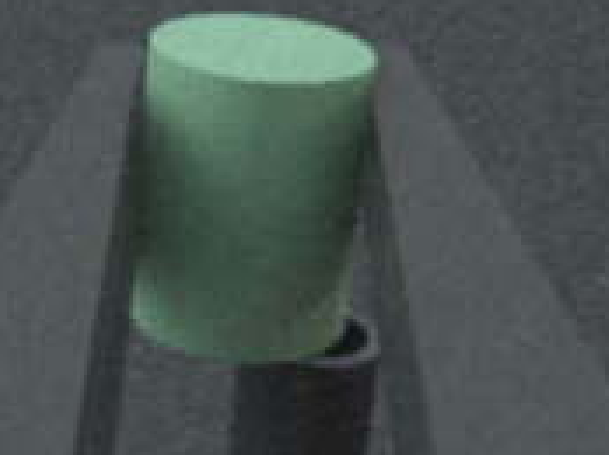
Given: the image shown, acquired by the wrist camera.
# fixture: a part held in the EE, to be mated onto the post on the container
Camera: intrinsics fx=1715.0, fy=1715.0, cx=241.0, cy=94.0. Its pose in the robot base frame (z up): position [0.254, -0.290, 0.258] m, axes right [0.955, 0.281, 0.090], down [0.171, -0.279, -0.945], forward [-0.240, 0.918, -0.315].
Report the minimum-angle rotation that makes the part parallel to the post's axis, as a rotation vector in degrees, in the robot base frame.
[0, 0, 0]
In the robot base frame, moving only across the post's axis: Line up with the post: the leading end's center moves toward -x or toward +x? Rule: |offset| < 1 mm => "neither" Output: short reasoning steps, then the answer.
Move to the right ≈ 5.4 mm, along [0.98, 0.22, 0.00]
Move away from the viewer ≈ 4.1 mm, along [-0.22, 0.98, 0.00]
x: 5.4 × 0.98 + 4.1 × -0.22 = 4.4 mm
Final answer: +x
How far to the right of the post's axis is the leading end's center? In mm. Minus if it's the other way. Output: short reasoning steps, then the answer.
Leading end at (236, 315), post at (311, 331)
Gap along the axis ≈ 2.6 mm
Pushed straight on, it lands at (233, 349)
Its miss has a component of 75.2 px to the left
Scale that way ≈ 14.06 px/mm
Offset = 75.2 / 14.06 = 5.3 mm
Final answer: -5.3
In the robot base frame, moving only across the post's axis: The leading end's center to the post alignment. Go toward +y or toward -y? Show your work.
Move to the right ≈ 5.4 mm, along [0.98, 0.22, 0.00]
Move away from the viewer ≈ 4.1 mm, along [-0.22, 0.98, 0.00]
y: 5.4 × 0.22 + 4.1 × 0.98 = 5.2 mm
Final answer: +y
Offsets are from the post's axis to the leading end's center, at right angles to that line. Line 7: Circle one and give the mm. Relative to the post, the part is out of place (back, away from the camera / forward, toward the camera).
Forward, toward the camera, 4.1 mm
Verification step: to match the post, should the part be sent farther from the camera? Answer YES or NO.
YES
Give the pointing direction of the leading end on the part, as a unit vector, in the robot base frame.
[0.00, 0.00, -1.00]
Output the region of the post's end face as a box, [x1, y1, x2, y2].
[240, 300, 382, 365]
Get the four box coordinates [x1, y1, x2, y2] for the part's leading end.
[130, 270, 342, 366]
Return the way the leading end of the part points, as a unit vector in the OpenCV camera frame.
[-0.09, 0.94, 0.32]
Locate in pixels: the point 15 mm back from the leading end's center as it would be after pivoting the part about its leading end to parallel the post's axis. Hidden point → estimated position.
(256, 113)
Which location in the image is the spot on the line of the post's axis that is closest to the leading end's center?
(314, 299)
